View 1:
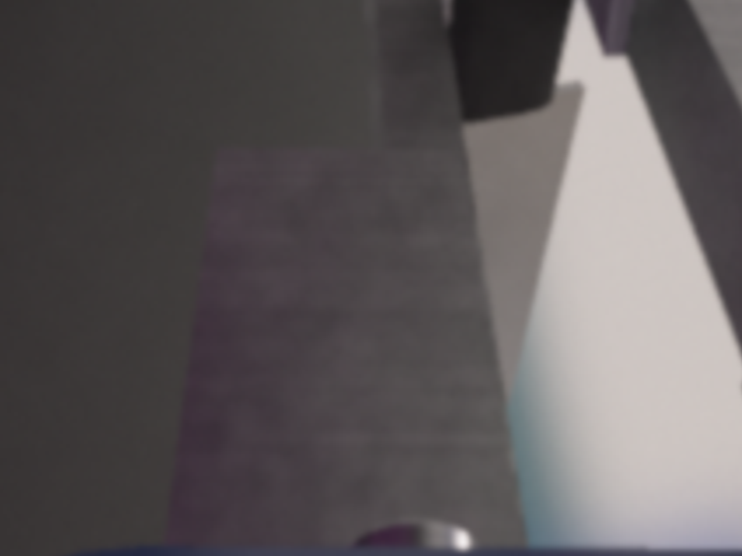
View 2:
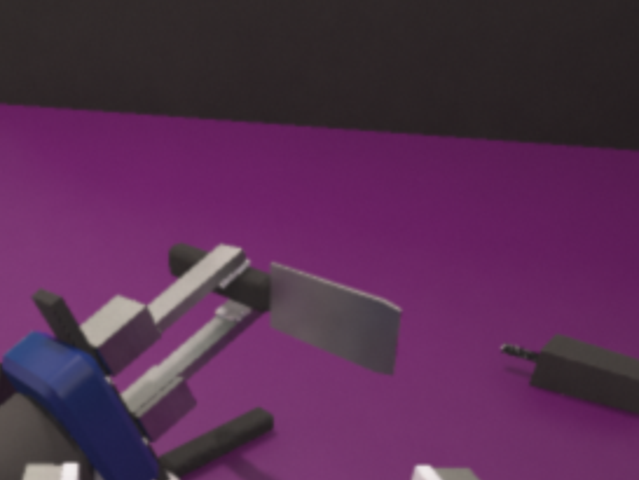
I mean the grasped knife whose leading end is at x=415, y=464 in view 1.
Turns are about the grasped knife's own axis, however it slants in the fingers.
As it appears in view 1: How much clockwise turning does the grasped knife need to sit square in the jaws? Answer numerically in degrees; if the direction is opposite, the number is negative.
20.1
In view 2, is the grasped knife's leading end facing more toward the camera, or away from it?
Toward
